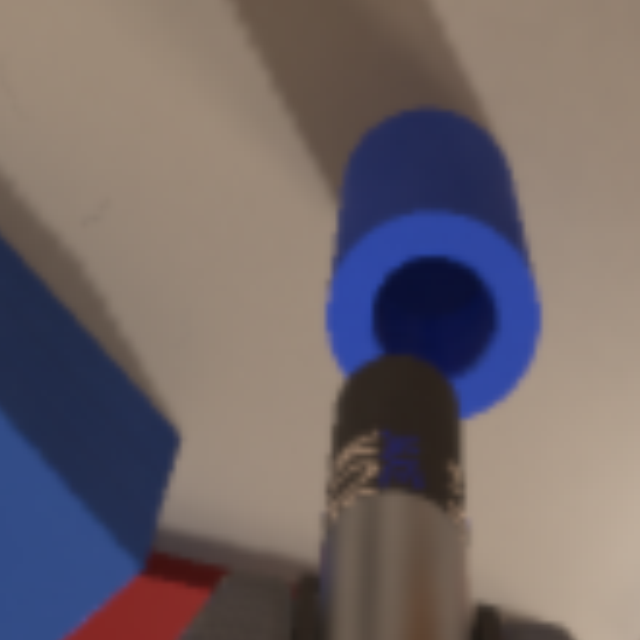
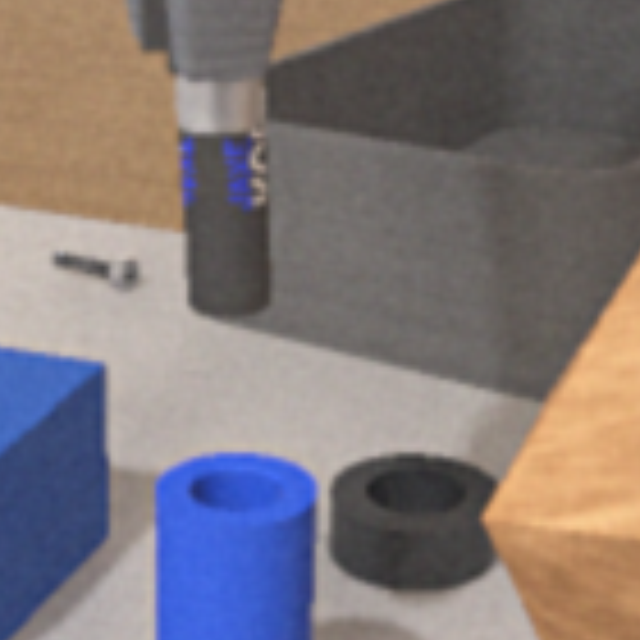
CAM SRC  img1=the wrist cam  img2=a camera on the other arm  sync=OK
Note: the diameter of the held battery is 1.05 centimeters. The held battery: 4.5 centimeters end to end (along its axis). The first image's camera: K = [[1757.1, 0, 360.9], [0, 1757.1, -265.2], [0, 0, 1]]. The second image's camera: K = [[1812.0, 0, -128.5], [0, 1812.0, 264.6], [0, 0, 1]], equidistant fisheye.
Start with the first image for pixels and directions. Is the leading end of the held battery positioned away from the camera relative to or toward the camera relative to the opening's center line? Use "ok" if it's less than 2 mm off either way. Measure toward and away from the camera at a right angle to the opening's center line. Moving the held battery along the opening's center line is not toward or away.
ok

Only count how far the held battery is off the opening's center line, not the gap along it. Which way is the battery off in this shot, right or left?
It's off to the left.

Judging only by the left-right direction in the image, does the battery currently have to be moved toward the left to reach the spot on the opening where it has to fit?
No

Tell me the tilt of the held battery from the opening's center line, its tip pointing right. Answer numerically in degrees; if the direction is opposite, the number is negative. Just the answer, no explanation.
0

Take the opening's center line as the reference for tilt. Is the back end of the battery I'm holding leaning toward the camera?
No.
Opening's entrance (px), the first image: (433, 318)
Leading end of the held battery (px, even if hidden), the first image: (397, 413)
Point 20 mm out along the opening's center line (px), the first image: (437, 403)
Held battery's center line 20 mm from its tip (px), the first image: (394, 539)
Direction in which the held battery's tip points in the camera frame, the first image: [0.03, -0.07, 1.00]
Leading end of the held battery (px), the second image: (229, 304)
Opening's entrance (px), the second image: (236, 487)
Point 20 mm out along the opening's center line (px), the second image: (237, 341)
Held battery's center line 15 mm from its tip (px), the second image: (224, 188)
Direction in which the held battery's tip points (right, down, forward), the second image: [0.11, 0.94, 0.33]
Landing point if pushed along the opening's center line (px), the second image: (229, 476)
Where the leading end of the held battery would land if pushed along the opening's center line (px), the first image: (398, 310)

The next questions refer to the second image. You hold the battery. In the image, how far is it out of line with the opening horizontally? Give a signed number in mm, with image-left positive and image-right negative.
+0.9 mm

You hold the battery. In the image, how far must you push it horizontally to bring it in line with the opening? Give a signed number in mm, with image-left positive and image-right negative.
-0.9 mm
